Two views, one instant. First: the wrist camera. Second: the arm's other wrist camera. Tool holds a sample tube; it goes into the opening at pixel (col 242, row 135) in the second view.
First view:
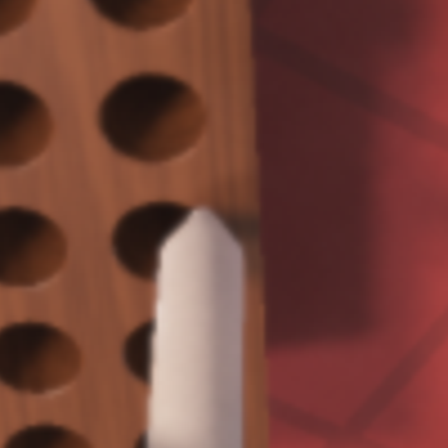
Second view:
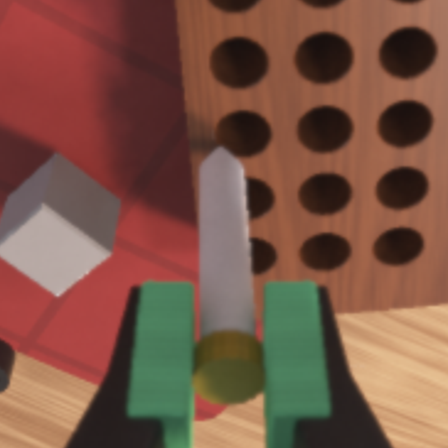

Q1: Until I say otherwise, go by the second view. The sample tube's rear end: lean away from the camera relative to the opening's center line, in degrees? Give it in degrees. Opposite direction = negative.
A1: -1
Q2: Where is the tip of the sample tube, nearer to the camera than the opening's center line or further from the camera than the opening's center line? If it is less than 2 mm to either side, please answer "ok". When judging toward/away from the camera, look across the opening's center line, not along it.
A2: further
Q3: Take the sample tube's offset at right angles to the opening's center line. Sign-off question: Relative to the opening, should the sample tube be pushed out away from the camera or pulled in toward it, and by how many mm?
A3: In toward the camera, 4 mm
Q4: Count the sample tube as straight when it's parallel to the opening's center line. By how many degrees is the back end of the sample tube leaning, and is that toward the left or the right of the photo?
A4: 2°, toward the right.
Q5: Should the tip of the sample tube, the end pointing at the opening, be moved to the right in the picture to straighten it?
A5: Yes
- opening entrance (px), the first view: [163, 244]
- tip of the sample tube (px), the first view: [203, 216]
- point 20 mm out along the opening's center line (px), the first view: [160, 348]
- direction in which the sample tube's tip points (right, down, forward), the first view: [0.03, -0.41, 0.91]
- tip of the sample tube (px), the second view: [220, 151]
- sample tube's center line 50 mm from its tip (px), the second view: [226, 303]
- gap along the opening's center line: 0 mm
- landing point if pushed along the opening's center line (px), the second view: [220, 151]
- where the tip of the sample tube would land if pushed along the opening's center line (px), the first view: [203, 215]
